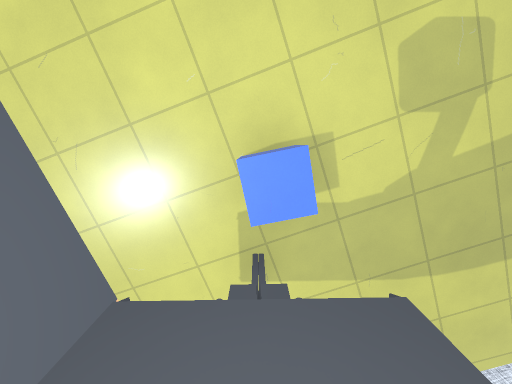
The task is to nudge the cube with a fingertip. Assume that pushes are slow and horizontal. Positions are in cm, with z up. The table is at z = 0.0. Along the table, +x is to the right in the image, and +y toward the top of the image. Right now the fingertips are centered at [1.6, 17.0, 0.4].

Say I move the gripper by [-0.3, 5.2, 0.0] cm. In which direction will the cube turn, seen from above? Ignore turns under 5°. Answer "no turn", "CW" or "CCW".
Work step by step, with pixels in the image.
The push goes from [258, 264] to [253, 196].
In the image, it goes mostly up.
The center of mass is at [275, 181].
The push's line passes left of the center of mass.
Pushing up, left of the center of mass, turns it clockwise.
Answer: CW

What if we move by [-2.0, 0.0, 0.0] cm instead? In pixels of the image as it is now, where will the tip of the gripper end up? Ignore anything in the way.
[232, 264]

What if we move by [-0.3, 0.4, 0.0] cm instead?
[254, 258]

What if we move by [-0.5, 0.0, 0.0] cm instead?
[251, 264]
